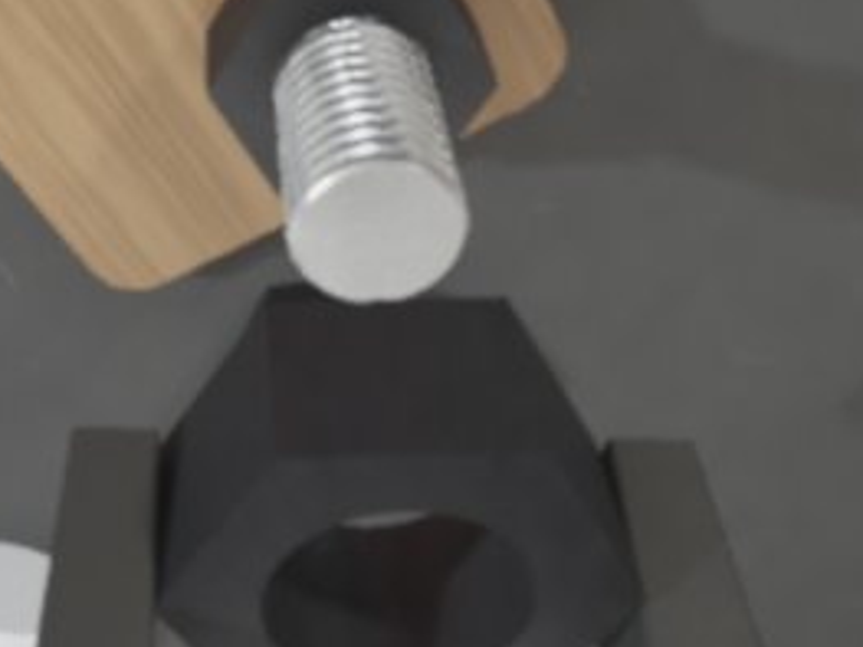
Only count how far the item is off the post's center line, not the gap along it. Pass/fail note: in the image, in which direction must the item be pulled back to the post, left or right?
Right

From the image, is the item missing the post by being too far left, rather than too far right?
Yes

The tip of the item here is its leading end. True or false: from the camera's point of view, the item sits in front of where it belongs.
True

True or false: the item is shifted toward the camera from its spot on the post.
True

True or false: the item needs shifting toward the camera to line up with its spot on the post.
False
